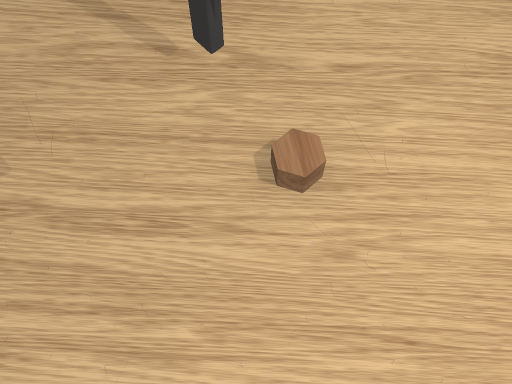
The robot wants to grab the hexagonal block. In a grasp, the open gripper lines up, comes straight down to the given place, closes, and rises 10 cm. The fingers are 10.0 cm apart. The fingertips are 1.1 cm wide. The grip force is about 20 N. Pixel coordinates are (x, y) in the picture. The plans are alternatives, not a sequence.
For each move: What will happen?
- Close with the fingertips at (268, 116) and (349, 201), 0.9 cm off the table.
It's held firmly, and lifts cleanly.
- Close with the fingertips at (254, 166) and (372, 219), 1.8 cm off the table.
A finger catches its edge, and pushes it aside.
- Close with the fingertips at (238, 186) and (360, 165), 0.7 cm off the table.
It's held firmly, and lifts cleanly.
